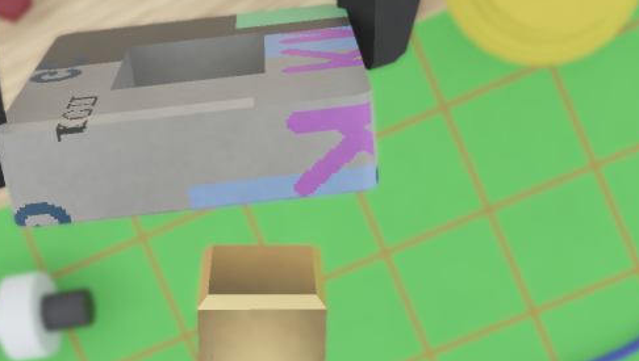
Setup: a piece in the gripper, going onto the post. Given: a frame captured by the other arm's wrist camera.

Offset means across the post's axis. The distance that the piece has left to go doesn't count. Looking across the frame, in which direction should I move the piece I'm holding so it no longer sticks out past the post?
To the right.
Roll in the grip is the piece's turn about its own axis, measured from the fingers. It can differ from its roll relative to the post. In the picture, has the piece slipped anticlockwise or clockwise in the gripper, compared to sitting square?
clockwise
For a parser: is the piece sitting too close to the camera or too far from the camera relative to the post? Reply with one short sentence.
It is too far from the camera.
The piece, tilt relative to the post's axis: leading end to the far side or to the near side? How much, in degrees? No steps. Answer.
0°
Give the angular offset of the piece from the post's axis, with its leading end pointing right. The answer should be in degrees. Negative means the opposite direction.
7
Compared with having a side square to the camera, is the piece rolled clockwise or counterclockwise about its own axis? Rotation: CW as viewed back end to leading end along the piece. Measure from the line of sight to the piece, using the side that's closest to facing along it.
clockwise
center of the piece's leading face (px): (204,143)
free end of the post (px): (262,268)
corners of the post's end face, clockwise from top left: (212,245), (311,245), (316,294), (207,295)
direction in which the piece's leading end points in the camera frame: [0.11, 0.92, 0.37]
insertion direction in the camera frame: [-0.01, 0.93, 0.38]
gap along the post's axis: 11.2 mm
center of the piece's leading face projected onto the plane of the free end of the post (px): (206,241)
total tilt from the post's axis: 7°
